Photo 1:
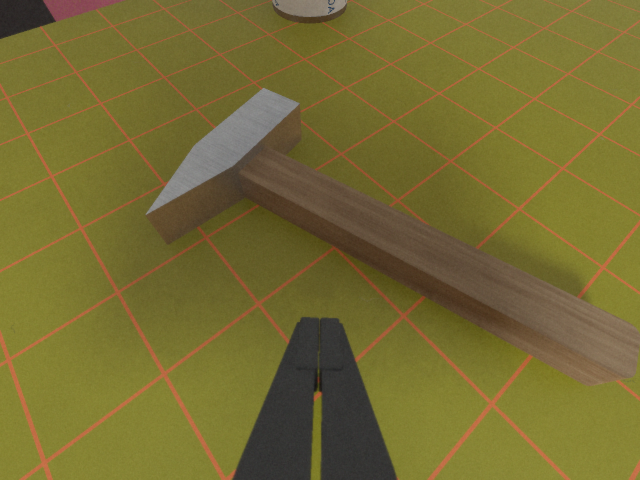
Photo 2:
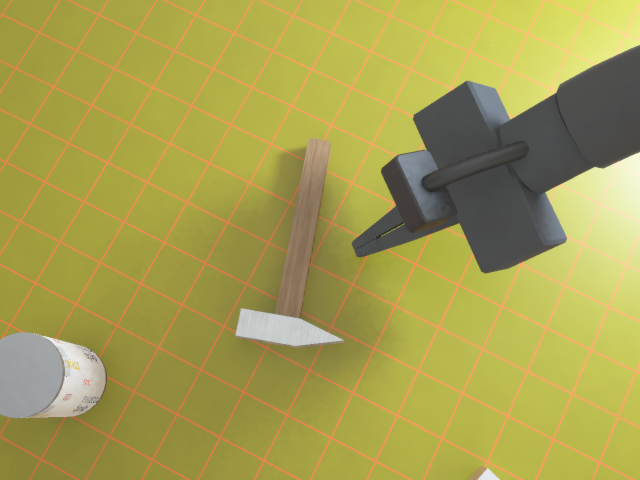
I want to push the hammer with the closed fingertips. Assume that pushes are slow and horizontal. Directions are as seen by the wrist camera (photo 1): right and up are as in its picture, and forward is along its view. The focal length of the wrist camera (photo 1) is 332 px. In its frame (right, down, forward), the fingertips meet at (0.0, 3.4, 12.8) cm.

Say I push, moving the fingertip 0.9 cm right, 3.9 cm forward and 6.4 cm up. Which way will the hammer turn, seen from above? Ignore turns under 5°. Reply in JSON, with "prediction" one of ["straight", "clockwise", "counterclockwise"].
{"prediction": "counterclockwise"}

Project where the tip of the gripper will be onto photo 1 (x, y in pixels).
(337, 181)

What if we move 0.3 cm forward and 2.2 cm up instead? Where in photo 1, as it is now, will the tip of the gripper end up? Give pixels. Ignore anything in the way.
(319, 269)

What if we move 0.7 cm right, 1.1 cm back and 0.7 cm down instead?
(337, 356)
